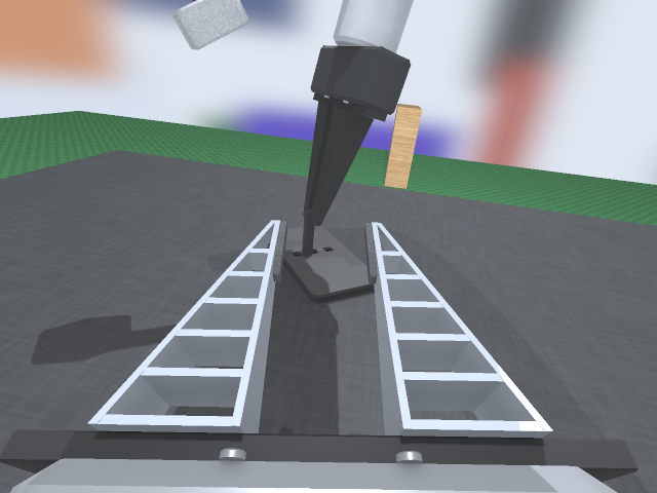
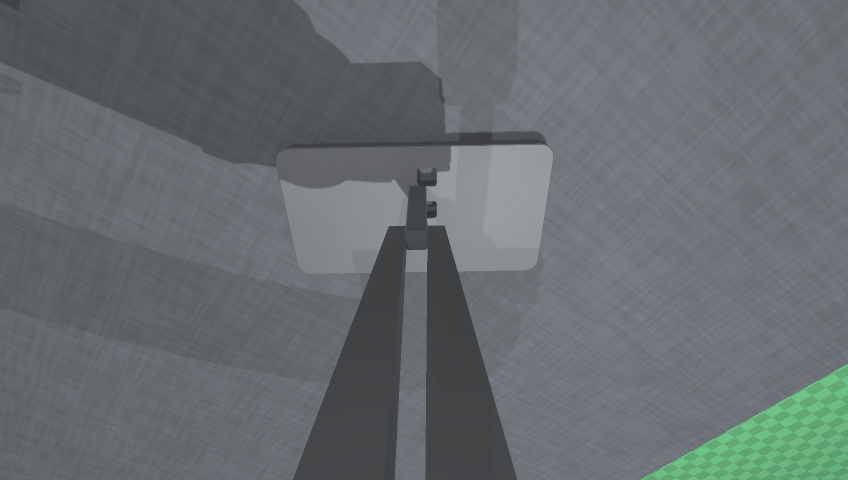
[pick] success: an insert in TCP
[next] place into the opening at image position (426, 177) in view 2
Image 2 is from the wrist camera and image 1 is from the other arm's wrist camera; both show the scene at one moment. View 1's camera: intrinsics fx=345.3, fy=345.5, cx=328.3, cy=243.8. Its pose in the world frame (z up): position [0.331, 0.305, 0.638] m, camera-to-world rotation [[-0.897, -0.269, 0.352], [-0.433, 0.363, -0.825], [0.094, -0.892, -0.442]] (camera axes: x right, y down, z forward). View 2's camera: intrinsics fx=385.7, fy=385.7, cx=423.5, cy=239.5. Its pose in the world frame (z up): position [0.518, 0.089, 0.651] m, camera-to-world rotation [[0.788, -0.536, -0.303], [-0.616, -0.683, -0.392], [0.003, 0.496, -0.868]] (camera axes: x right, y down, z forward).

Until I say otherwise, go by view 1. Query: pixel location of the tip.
(307, 253)
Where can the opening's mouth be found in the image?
(297, 253)
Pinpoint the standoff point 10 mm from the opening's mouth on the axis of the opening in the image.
(298, 244)
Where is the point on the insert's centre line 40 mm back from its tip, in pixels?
(309, 216)
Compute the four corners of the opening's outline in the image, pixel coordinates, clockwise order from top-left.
(291, 252), (299, 251), (303, 255), (294, 256)
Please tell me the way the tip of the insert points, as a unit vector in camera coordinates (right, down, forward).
[-0.09, 0.89, 0.44]
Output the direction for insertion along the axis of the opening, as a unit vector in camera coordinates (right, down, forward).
[-0.09, 0.89, 0.44]
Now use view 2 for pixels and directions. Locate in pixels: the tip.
(417, 194)
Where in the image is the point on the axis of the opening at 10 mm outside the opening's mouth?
(427, 185)
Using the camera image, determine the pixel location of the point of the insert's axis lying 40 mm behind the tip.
(416, 233)
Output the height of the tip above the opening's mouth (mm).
1.4 mm
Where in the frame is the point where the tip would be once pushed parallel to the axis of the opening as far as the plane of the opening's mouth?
(417, 193)
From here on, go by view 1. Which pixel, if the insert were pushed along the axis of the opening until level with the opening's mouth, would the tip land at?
(306, 254)
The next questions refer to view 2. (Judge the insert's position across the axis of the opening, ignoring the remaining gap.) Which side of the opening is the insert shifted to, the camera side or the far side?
The far side, 8.4 mm.
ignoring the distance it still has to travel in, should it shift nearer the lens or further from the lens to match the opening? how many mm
nearer the lens, 8.4 mm
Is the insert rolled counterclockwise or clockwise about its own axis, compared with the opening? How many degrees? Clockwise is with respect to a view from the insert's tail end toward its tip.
0°
